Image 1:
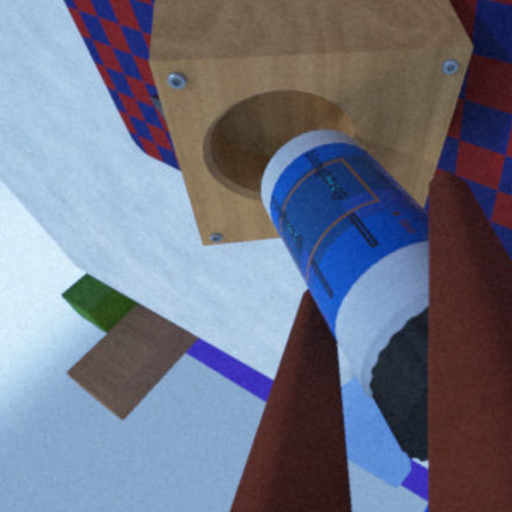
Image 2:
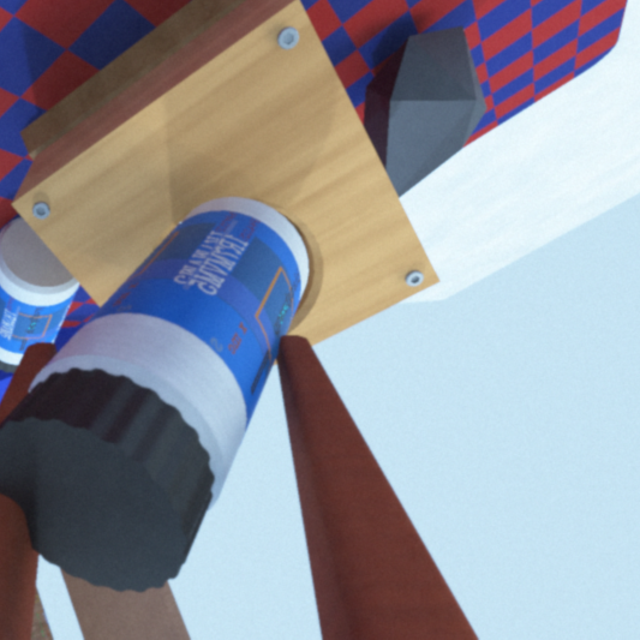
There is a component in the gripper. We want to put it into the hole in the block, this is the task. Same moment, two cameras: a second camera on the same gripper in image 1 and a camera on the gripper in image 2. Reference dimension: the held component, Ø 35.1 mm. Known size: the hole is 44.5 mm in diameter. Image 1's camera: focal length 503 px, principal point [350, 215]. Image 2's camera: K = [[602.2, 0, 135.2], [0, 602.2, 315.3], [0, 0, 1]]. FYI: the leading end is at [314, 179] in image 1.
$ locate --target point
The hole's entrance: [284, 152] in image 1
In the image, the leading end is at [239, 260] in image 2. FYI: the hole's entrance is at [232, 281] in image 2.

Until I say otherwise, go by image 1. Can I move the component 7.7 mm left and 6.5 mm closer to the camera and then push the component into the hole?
No. Tilt the component's rear end 15 degrees left and 17 degrees farther from the camera, pivoting on its leading end. Then make that move, and push it straight in.
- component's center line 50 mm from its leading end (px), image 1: [389, 280]
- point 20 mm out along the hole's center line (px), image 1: [291, 203]
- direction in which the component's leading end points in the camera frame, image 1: [-0.41, -0.53, 0.74]
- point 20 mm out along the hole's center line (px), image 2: [242, 322]
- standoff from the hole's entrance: 7.0 mm
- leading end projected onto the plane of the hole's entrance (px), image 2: [235, 248]
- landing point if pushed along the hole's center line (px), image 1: [311, 162]
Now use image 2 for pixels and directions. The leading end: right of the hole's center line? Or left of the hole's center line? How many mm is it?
right, 2.8 mm
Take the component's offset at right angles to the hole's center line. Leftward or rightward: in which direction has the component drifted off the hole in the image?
Rightward
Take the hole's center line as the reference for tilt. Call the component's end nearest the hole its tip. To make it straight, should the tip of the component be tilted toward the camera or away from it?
The tip should be tilted 7° toward the camera.
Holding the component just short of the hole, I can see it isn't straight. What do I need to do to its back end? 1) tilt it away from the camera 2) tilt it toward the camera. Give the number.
1
